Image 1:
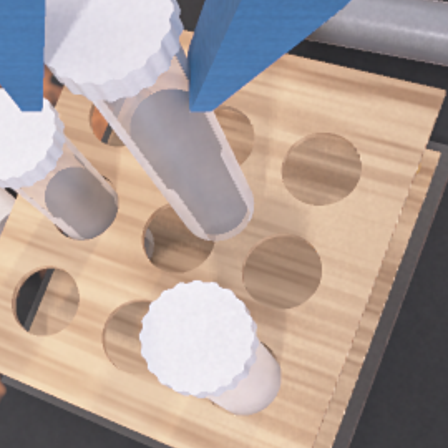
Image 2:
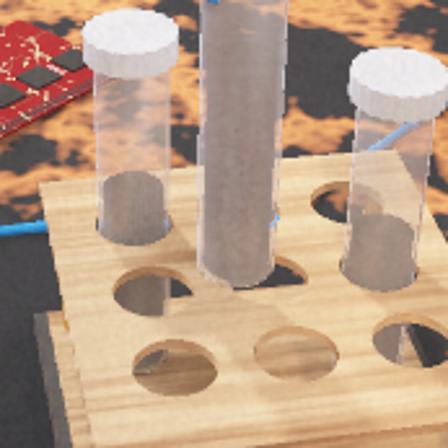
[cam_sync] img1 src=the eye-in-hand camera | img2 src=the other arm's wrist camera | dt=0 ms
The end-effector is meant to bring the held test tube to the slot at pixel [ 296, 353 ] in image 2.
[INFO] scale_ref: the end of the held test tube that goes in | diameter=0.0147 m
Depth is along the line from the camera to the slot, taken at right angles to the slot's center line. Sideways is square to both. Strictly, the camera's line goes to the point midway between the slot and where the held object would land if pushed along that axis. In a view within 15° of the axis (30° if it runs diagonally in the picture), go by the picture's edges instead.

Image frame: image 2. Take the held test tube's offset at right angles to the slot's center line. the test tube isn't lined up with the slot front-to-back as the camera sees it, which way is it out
back, away from the camera

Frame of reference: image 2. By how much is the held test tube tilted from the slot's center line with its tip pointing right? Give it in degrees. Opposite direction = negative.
0
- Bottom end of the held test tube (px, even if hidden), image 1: (218, 207)
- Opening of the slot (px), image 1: (217, 139)
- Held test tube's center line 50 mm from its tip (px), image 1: (160, 112)
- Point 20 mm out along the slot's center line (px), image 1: (198, 103)
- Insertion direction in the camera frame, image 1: [0.35, 0.26, 0.90]
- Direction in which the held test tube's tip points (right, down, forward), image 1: [0.35, 0.26, 0.90]
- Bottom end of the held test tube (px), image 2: (235, 266)
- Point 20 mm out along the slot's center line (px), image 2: (303, 268)
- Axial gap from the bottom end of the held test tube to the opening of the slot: 9 mm
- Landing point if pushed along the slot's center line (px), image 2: (233, 303)
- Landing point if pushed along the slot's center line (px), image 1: (225, 220)
